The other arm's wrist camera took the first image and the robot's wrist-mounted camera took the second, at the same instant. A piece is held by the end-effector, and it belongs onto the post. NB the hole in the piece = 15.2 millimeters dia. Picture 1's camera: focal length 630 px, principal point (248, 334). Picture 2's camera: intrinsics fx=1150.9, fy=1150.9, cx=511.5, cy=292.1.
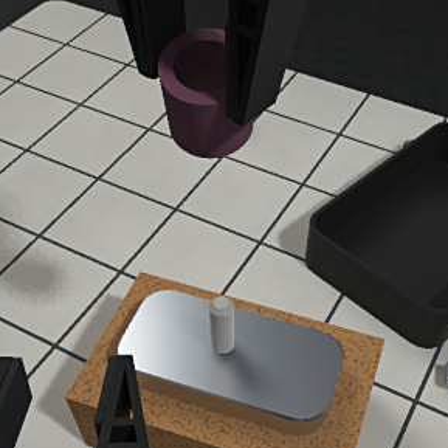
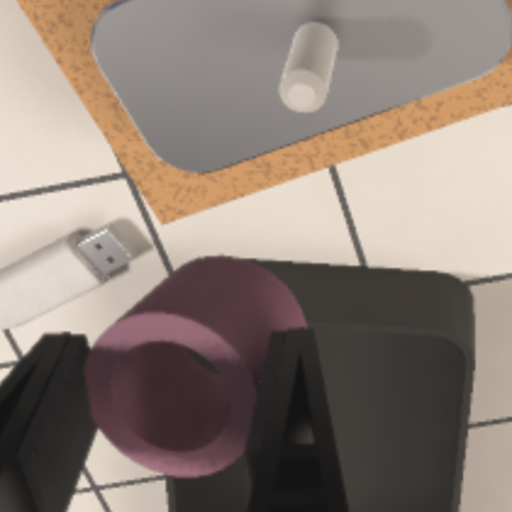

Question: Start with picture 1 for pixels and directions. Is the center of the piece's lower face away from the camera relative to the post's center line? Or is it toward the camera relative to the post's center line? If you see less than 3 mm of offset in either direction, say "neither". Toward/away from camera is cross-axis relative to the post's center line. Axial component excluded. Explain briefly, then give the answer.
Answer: Picture 1: leading end at (211, 123), post at (221, 303)
Picture 2: leading end at (230, 330), post at (301, 95)
Let g be the gap along the axis, d the offset away from picture 1's camera, and s the offset to the right in picture 1
s ≈ -0.7 mm
In picture 1 it looks 47.5 mm out along the axis: 0.63 g + 0.78 d = 47.5
In picture 2 it looks -1.1 mm across the axis (right is positive): 0.88 d - 0.47 s = -1.1
Solving: g = 77.4 mm, d = -1.6 mm
Final answer: neither
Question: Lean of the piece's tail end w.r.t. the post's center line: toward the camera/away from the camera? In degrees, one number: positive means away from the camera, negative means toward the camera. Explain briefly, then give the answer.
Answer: If it were straight, the piece would be seen about 55° from end-on
It's seen about 38° from end-on
Its tail end leans 55 - 38 = 17° toward the camera, so its leading end points away from the camera
Final answer: -17
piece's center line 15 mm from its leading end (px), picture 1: (207, 83)
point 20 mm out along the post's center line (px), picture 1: (219, 266)
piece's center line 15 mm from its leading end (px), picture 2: (188, 377)
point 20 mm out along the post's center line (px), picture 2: (288, 144)
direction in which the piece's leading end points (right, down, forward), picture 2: [0.13, -0.37, 0.92]
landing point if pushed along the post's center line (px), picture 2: (297, 87)
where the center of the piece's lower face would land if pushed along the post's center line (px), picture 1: (219, 306)
